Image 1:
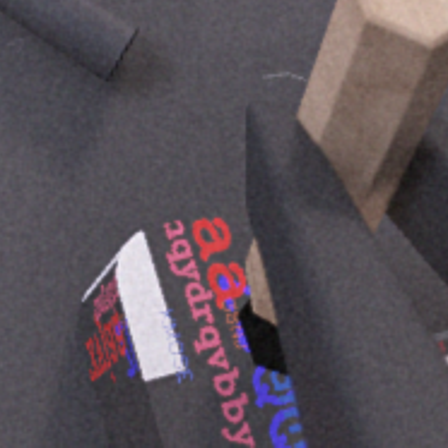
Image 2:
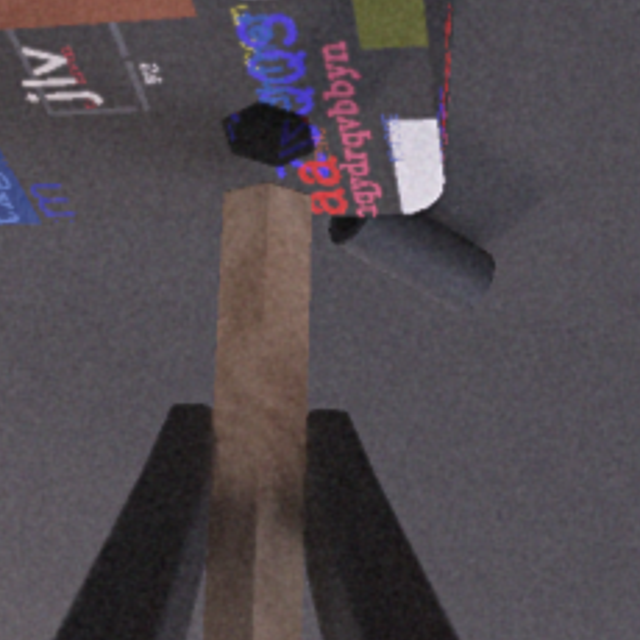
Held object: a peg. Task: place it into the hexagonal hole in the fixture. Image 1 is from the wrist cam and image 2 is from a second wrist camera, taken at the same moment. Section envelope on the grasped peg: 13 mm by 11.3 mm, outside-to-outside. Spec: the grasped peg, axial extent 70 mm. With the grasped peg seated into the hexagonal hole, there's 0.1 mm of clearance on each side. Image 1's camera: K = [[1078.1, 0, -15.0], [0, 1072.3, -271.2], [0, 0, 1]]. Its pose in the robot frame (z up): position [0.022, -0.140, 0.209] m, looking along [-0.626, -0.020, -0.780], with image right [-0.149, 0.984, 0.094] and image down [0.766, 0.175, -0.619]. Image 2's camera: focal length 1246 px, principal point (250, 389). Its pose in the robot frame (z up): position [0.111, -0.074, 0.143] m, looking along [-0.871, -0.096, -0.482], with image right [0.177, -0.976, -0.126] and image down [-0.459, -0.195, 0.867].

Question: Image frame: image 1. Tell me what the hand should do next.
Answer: Swing the peg's tail end 5° right and 12° down in the image, pivoting on its leading end. Turn it 14° counterclockwise, as seen from its tail end. Shift the peg 1 mm right and 4 mm down in the image. Then guide it straight in.
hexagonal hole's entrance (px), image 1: (281, 329)
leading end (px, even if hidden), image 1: (288, 289)
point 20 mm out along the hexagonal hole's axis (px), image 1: (328, 301)
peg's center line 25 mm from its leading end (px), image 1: (323, 205)
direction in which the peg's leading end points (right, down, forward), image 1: [0.00, 0.77, 0.64]
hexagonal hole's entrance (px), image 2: (269, 135)
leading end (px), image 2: (267, 202)
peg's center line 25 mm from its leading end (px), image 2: (260, 385)
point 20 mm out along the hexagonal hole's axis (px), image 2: (249, 260)
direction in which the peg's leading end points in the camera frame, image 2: [0.04, -0.95, 0.30]
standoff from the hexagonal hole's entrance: 8 mm
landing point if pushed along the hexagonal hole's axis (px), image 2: (274, 154)
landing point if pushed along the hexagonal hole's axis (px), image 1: (271, 301)
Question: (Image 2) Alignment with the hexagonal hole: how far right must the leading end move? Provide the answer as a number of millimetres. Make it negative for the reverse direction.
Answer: -1
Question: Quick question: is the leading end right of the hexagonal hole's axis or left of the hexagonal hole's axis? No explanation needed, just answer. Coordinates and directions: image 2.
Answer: right
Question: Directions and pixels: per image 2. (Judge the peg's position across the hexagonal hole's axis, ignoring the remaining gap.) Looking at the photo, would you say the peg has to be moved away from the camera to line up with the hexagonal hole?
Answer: No
